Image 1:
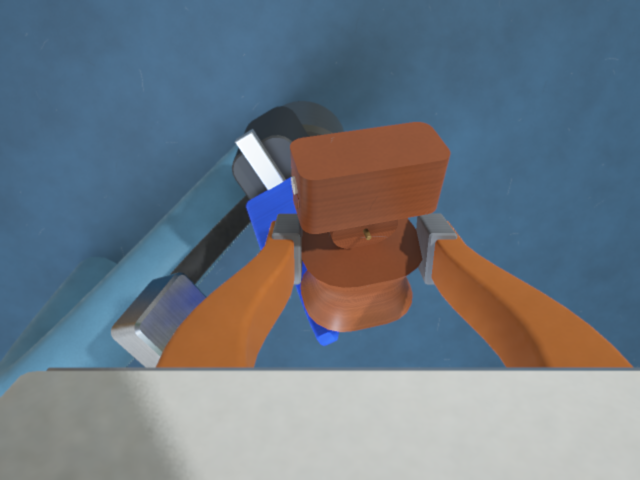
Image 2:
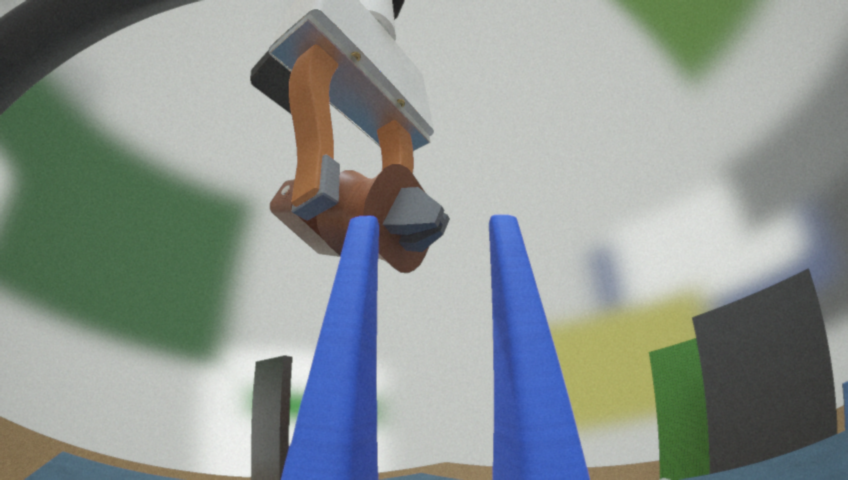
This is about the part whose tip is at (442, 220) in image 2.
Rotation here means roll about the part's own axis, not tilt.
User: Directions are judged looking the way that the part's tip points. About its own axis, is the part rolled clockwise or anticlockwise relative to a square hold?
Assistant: anticlockwise
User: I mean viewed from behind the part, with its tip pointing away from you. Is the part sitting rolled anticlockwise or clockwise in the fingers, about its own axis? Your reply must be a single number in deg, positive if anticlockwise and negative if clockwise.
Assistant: 14
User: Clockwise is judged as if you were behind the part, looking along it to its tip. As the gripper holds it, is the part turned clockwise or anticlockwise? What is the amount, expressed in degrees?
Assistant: anticlockwise, 14°
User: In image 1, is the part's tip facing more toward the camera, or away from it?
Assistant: away
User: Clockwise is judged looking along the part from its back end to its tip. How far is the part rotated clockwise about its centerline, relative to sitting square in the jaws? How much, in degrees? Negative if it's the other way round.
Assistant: -14
